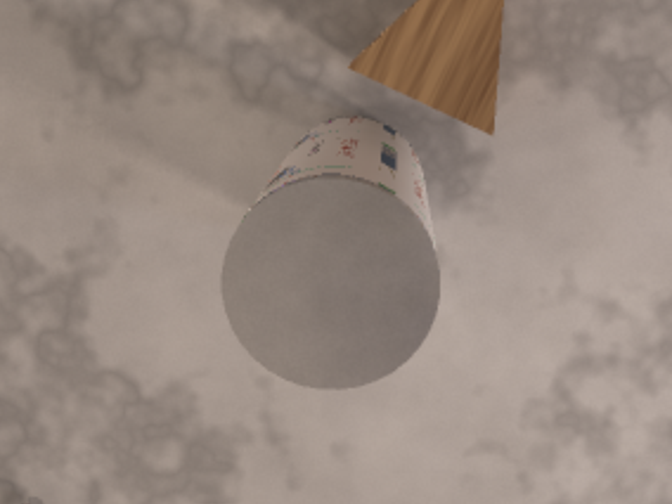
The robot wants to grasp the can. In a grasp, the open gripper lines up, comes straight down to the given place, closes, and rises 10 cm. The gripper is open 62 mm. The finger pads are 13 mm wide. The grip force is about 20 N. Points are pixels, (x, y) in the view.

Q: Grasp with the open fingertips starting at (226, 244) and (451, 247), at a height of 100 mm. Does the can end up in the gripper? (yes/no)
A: yes
